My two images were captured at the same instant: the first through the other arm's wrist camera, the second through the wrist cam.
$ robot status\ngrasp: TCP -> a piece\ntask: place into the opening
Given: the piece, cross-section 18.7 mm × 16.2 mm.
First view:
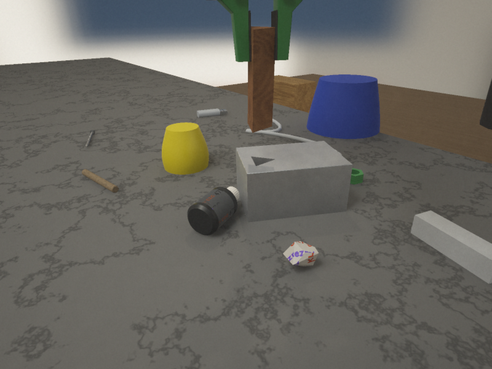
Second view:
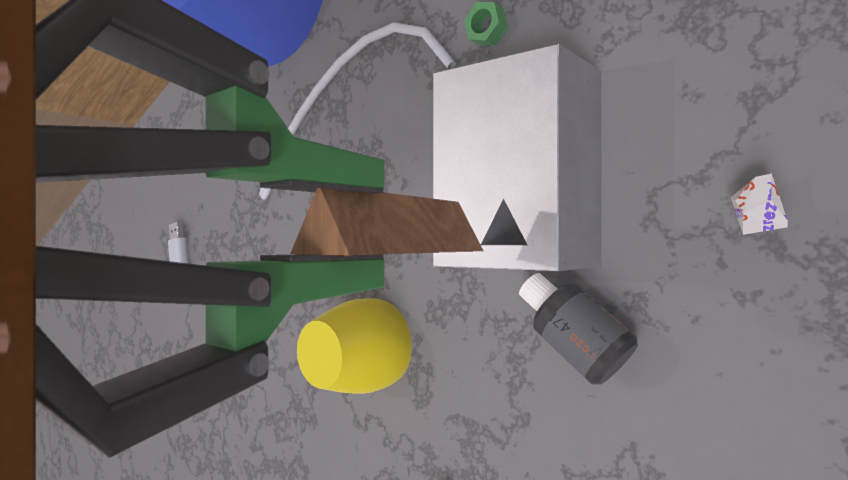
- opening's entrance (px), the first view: (260, 160)
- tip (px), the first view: (257, 127)
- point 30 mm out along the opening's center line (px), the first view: (260, 120)
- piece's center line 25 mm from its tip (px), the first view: (258, 92)
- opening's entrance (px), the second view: (503, 229)
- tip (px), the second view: (458, 234)
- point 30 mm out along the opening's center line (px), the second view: (455, 228)
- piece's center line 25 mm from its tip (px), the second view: (415, 233)
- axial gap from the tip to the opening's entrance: 25 mm
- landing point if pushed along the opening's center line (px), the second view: (497, 235)
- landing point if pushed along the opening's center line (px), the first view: (257, 159)
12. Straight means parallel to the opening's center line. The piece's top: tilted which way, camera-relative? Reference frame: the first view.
Toward the camera.
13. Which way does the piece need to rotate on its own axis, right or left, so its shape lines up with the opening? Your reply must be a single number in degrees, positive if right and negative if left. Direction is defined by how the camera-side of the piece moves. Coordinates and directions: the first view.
0
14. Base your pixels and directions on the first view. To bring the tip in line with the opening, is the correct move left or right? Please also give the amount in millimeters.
right, 2 mm
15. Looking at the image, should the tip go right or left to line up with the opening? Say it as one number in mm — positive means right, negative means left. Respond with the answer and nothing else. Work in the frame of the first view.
2
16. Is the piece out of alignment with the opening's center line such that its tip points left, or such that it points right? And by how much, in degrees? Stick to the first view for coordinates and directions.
left, 1 degree
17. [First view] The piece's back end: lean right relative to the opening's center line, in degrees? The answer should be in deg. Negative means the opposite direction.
1
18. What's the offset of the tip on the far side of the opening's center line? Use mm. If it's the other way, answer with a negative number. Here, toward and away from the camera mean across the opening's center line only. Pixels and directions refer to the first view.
2
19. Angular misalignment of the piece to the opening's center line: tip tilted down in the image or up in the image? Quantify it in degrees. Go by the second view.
0 degrees
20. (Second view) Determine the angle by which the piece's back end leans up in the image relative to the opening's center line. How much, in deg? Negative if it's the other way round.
0
